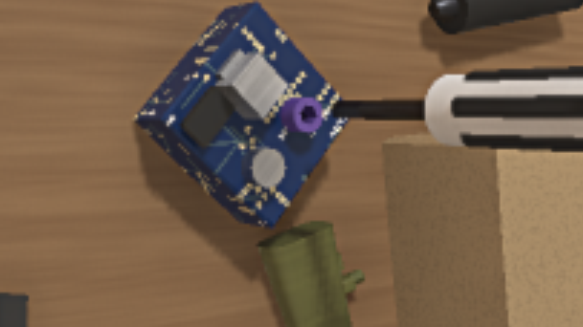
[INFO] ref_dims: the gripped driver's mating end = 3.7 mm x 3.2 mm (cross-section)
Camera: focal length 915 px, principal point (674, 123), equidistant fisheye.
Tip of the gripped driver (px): (337, 110)
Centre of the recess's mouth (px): (308, 114)
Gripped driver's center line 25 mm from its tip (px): (418, 110)
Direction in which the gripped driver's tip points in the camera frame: [-0.81, -0.01, 0.58]
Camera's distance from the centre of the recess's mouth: 18.4 cm
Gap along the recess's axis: 10 mm
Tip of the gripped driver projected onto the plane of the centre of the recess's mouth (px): (311, 110)
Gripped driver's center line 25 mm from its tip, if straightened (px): (418, 109)
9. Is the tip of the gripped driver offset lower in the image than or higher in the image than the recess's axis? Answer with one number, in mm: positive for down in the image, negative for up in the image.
-1
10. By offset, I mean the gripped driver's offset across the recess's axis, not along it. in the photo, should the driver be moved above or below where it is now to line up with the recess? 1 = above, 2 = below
2
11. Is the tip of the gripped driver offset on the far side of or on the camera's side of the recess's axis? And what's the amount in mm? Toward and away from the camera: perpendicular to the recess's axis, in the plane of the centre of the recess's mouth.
1 mm to the far side
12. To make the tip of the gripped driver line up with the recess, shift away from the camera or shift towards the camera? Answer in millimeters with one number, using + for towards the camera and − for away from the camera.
1
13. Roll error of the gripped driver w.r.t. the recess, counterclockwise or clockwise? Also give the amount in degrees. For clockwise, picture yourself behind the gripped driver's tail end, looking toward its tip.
Can't tell exactly from this view: somewhere between 29° clockwise and 15° counterclockwise. I'd look again from closer, or from another side.
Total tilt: 0°
